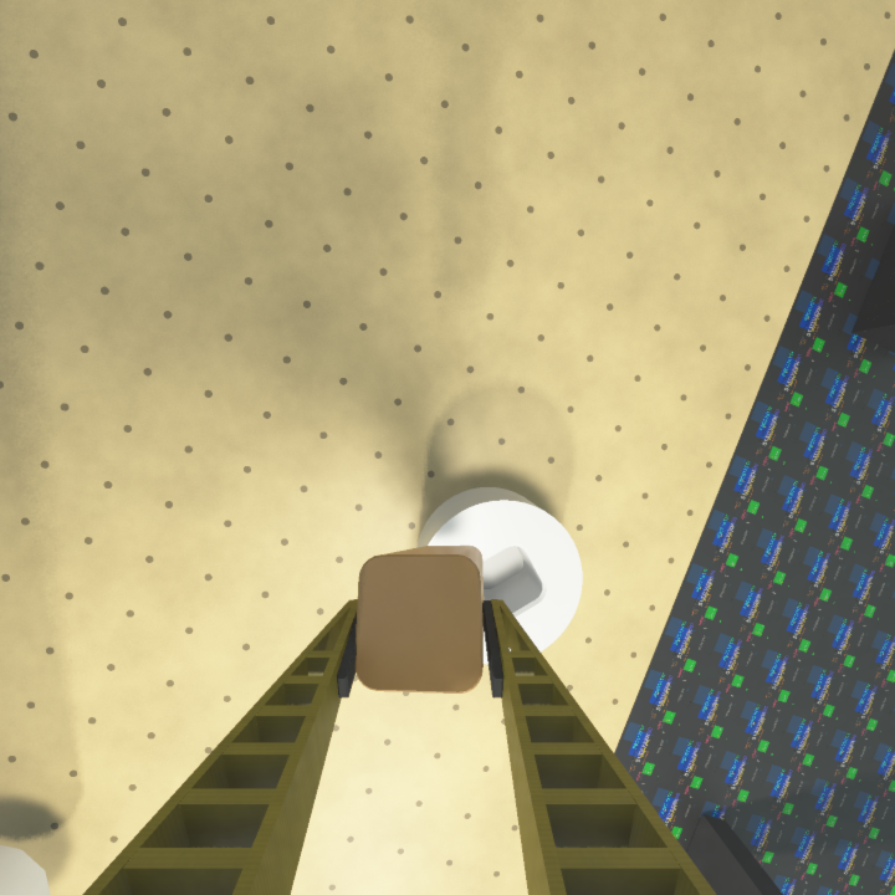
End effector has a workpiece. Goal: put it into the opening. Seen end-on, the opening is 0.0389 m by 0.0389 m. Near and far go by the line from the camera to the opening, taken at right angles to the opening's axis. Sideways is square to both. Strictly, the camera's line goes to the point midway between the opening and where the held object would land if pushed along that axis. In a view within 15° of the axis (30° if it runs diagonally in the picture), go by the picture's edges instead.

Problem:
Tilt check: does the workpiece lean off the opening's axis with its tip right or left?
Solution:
Right
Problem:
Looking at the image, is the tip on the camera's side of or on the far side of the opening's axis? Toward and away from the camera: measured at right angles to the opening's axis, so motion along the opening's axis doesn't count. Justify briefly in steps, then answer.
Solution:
Tip at [449, 580], opening at [507, 583]
Gap along the axis ≈ 49.5 mm
Pushed straight in, it lands at [440, 545]
Its miss has a component of 63.3 px towards the camera
Scale that way ≈ 1.58 px/mm
Offset = 63.3 / 1.58 = 40.1 mm
=> Camera's side
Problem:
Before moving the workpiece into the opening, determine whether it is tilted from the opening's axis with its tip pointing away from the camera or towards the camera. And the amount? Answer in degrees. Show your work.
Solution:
Tip at [449, 580]
50 mm back along its center line: [435, 597]
If it were straight, that would be at [464, 644]
The difference has a component of 49.2 px towards the camera
At about 2.81 px/mm, that's 49.2 / 2.81 = 17.5 mm
Its rear end leans asin(17.5 / 50) = 20° that way, so its tip points away from the camera
=> 20 degrees away
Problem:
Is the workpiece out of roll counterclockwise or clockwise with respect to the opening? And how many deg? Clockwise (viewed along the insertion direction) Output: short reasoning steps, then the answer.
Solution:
Across its tip, its midline runs from [417, 580] to [482, 580]
Matched to the opening, that would run from [420, 596] to [477, 564]
So it's rolled about 28° clockwise
=> 28 degrees clockwise
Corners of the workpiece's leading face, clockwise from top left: [417, 546], [481, 546], [483, 616], [416, 615]
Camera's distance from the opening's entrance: 24.9 cm
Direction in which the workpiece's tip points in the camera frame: [0.10, 0.24, 0.97]
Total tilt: 21 degrees
